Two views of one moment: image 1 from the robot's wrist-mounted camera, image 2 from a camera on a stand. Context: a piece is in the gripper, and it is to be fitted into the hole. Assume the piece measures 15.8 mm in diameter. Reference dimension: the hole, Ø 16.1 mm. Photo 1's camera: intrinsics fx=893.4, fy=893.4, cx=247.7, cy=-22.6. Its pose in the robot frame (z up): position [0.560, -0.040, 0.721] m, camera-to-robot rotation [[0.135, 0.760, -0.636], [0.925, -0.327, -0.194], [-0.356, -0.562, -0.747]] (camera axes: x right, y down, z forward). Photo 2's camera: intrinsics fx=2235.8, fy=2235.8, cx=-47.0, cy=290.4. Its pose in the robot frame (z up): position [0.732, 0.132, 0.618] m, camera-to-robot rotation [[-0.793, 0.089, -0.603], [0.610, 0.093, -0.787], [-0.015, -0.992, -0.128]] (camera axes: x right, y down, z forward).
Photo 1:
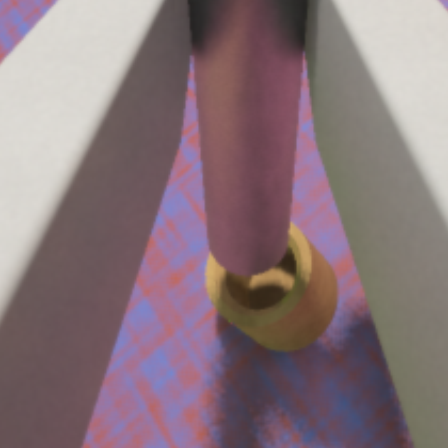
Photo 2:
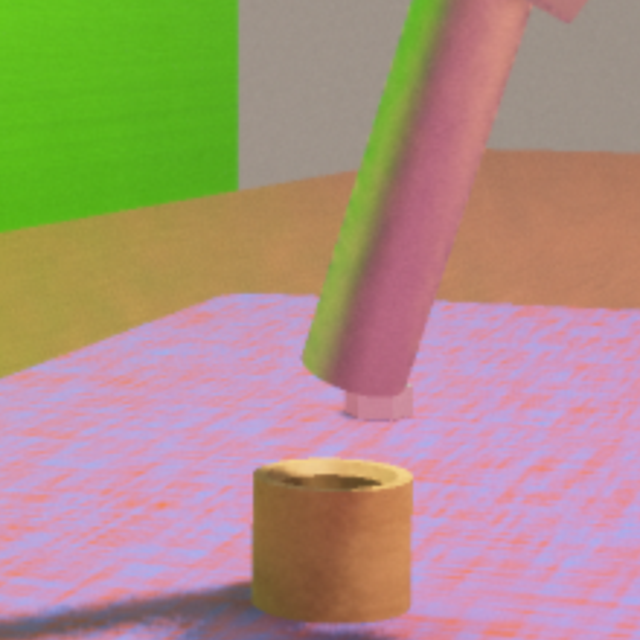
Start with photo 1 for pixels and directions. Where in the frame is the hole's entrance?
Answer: (257, 268)
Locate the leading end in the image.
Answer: (248, 236)
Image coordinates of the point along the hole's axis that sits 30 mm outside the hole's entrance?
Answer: (200, 216)
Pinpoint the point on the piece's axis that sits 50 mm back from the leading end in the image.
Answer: (248, 96)
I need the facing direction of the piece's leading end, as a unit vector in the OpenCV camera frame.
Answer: [0.00, 0.65, 0.76]
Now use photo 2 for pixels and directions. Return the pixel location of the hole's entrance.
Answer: (332, 474)
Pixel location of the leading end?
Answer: (353, 371)
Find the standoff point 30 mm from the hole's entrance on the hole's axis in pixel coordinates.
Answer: (333, 276)
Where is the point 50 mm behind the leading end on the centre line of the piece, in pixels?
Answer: (454, 54)
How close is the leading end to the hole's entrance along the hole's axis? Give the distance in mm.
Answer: 16.2 mm
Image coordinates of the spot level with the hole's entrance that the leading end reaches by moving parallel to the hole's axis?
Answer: (352, 478)
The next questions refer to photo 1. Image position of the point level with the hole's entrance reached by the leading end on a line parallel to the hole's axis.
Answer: (275, 263)
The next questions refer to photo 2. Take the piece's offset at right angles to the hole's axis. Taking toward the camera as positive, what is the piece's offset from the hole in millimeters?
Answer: 2.8 mm
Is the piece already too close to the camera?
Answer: Yes
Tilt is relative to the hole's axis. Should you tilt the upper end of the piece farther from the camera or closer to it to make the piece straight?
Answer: farther
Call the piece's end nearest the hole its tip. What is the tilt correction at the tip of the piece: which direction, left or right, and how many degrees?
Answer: Right, 16°
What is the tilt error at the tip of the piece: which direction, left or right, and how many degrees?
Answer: Left, 16°
